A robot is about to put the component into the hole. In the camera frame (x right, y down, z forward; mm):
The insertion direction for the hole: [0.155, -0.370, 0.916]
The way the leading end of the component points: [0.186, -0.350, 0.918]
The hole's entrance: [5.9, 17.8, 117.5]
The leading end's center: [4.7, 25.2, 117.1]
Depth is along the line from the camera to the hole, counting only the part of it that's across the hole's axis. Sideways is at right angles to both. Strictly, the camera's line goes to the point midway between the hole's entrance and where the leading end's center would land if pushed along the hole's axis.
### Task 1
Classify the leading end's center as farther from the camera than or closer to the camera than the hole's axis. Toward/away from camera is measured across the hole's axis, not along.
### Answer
Farther

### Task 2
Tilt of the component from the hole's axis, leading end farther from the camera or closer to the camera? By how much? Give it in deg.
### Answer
1° farther

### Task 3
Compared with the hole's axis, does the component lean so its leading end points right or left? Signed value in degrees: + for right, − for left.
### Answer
2
